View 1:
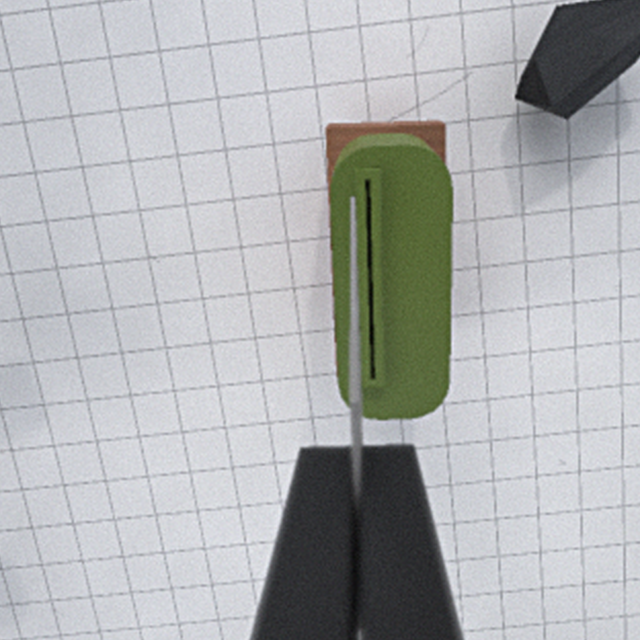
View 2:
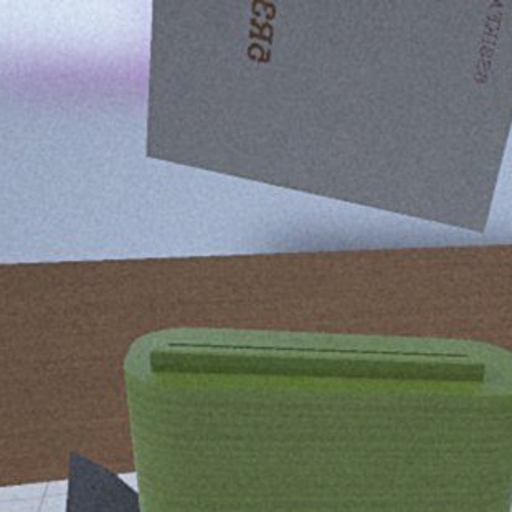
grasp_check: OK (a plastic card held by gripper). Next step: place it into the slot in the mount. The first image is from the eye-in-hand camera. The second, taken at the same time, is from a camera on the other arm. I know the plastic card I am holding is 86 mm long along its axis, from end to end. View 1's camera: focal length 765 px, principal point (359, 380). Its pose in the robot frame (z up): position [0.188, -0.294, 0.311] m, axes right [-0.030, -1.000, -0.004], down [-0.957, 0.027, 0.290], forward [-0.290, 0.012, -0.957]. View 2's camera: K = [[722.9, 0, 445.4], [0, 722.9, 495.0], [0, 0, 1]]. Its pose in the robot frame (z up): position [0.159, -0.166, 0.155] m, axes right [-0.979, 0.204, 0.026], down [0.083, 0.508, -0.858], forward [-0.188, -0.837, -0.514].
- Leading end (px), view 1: (356, 311)
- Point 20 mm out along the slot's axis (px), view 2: (328, 237)
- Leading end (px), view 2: (326, 196)
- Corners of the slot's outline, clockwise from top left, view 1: (365, 184), (370, 183), (375, 375), (370, 376)
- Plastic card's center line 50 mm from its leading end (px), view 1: (358, 427)
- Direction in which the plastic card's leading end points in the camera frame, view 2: [-0.23, 0.86, 0.46]
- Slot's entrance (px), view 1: (370, 284)
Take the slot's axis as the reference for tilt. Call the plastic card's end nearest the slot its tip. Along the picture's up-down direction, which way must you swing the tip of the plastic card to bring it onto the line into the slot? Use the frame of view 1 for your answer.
Downward
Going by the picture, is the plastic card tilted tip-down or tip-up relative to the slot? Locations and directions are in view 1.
tip-up
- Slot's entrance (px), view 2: (325, 350)
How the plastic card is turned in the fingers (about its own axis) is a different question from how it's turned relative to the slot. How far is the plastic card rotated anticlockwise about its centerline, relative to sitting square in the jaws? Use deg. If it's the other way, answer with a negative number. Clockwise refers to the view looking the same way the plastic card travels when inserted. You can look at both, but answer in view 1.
0
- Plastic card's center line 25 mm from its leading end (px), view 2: (353, 16)
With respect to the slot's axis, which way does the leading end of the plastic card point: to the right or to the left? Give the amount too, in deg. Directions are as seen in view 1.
Left, 1 degree
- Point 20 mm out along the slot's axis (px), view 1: (371, 305)
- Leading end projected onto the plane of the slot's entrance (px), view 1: (357, 281)
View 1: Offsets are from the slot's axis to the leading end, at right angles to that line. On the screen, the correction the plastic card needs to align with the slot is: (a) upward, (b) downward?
(b) downward
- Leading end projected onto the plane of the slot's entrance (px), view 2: (321, 356)
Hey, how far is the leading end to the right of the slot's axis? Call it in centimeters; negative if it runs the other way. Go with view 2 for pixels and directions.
-0.06
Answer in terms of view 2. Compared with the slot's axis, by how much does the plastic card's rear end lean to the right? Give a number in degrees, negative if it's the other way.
7
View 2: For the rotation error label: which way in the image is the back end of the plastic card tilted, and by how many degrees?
Right, 7°
